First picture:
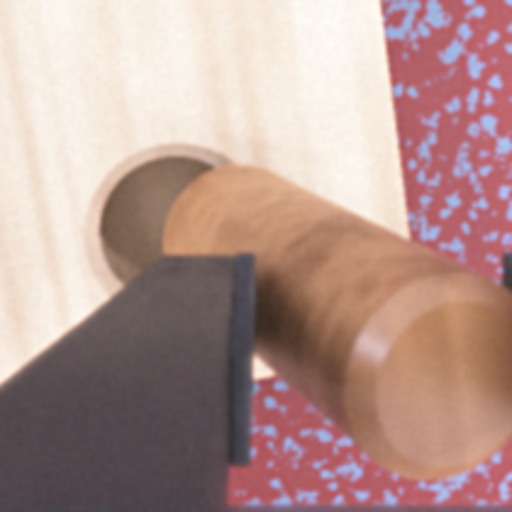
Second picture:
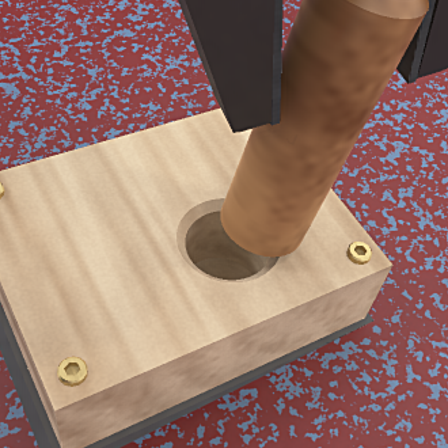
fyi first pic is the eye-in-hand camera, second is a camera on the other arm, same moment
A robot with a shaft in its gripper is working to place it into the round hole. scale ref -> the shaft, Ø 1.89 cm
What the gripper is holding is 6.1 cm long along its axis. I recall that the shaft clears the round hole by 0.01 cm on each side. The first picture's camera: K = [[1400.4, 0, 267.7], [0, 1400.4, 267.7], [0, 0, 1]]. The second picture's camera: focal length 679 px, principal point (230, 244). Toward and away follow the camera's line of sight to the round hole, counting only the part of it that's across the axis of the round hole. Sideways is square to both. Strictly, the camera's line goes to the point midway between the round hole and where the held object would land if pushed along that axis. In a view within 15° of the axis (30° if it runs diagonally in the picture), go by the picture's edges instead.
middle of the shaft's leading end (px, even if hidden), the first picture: (232, 236)
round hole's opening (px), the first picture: (176, 234)
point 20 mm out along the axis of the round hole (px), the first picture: (195, 274)
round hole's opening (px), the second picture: (229, 238)
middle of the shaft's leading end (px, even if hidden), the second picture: (259, 228)
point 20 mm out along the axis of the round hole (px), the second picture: (241, 176)
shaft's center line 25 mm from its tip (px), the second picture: (298, 144)
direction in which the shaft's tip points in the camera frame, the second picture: [-0.27, 0.64, 0.72]
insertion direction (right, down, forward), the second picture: [-0.12, 0.60, 0.79]
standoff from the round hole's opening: 1 mm
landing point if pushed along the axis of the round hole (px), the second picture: (258, 232)
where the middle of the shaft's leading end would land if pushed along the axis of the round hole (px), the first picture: (230, 233)

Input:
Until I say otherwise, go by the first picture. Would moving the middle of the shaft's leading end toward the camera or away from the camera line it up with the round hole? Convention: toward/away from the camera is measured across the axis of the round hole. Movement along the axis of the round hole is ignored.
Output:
toward

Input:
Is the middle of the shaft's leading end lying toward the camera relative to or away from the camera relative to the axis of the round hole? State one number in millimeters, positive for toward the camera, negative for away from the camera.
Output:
-3

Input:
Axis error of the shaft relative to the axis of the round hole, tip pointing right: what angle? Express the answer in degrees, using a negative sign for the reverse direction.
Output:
-9

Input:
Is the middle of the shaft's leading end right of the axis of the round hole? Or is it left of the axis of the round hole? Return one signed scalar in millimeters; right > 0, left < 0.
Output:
6

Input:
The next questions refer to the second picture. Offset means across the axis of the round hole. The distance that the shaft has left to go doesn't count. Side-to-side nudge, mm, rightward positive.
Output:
-6 mm

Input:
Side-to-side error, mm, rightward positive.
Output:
6 mm
